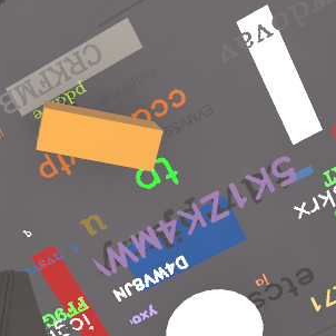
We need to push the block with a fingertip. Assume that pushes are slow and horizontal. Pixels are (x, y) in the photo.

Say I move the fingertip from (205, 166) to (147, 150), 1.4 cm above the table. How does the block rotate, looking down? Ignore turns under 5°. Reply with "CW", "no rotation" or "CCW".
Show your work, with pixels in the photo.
In the photo, it goes mostly left.
The center of mass is at (97, 135).
The push's line passes through the center of mass.
Pushing left, through the center of mass, slides it with almost no turn.
Answer: no rotation
